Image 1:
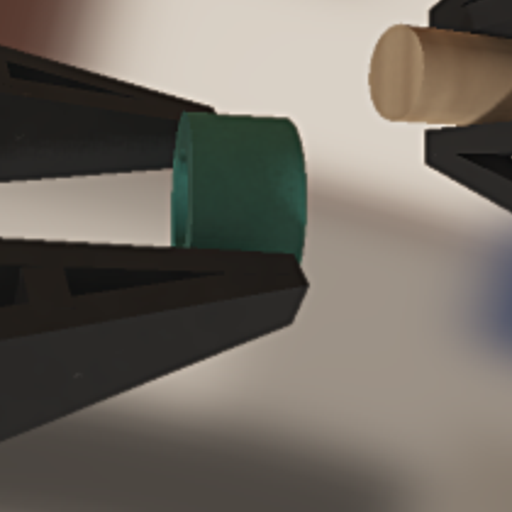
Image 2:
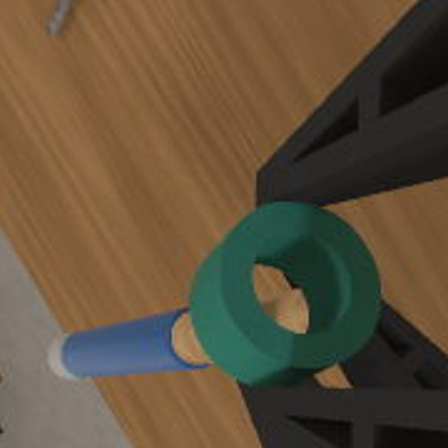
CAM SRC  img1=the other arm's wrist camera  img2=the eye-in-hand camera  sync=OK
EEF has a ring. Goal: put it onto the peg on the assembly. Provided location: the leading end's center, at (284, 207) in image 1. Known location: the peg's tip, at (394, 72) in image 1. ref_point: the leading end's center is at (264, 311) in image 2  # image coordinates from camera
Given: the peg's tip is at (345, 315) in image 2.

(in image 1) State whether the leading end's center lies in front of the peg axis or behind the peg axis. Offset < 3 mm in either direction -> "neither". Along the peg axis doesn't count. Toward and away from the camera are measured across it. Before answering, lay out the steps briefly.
Image 1: leading end at (284, 207), peg at (394, 72)
Image 2: leading end at (264, 311), peg at (345, 315)
Let g be the gap along the axis, d the offset away from image 1's camera, and s the offset downward in image 1
s ≈ 14.3 mm
In image 1 it looks 10.0 mm out along the axis: 0.83 g + 0.55 d - 0.06 s = 10.0
In image 2 it looks -1.9 mm across the axis (down is positive): -0.9 d + 0.43 s = -1.9
Solving: g = 7.2 mm, d = 8.9 mm
=> Behind
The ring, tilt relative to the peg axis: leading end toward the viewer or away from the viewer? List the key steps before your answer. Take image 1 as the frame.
If it were straight, the ring would be seen about 63° from end-on
It's seen about 77° from end-on
Its rear end leans 77 - 63 = 14° away from the viewer, so its leading end points toward the viewer
=> Toward
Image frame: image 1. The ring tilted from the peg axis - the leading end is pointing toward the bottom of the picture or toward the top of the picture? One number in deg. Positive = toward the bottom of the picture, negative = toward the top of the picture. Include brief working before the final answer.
Leading end at (284, 207)
10 mm back along its center line: (188, 205)
If it were straight, that would be at (194, 206)
The difference has a component of 0.2 px toward the bottom of the picture
At about 9.98 px/mm, that's 0.2 / 9.98 = 0.0 mm
Its rear end leans asin(0.0 / 10) = 0° that way
=> 0
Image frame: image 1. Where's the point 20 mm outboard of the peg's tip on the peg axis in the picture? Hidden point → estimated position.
(206, 53)
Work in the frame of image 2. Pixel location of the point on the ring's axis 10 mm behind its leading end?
(299, 284)
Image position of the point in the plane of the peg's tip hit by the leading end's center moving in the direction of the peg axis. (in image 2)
(235, 316)
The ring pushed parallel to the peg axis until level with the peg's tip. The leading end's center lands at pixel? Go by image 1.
(342, 207)
